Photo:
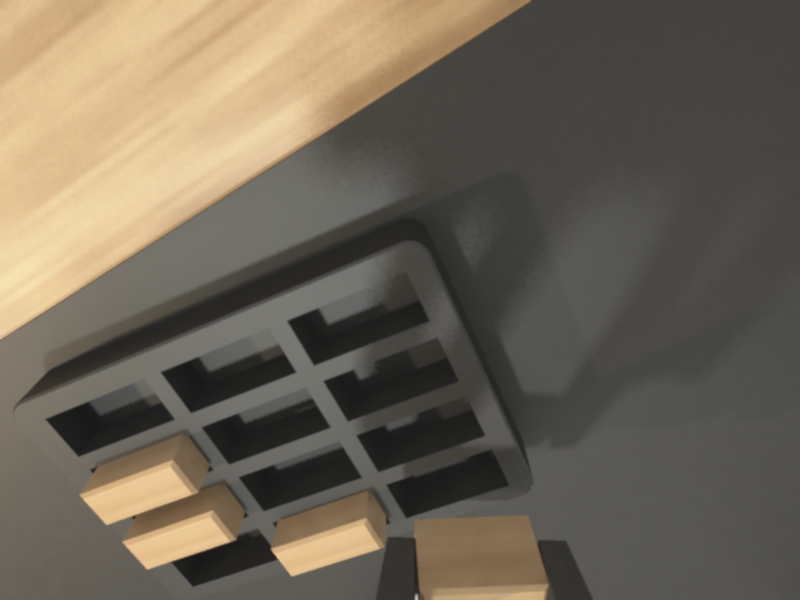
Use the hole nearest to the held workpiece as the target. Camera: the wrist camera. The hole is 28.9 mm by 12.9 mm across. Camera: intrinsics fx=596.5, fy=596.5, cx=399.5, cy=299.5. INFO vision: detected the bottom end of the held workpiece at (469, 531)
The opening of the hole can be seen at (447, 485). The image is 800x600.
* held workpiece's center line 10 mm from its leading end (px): (476, 565)
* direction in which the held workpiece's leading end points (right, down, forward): [-0.03, -0.43, 0.90]
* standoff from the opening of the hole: 11.6 mm
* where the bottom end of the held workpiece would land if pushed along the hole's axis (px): (465, 495)
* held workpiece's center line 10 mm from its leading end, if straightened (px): (474, 566)
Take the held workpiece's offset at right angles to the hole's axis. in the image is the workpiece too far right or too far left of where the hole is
too far right
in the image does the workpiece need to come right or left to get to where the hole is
left
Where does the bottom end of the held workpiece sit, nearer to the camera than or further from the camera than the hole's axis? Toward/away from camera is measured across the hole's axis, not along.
further
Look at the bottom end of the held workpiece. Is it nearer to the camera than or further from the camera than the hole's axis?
further
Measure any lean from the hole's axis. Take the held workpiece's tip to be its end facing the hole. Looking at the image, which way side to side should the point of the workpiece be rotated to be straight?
Right
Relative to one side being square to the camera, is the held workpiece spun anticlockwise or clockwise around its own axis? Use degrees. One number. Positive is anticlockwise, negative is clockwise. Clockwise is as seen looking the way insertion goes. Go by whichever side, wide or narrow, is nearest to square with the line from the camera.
-9
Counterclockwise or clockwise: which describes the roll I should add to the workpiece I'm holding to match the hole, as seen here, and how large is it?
Counterclockwise, 23°.
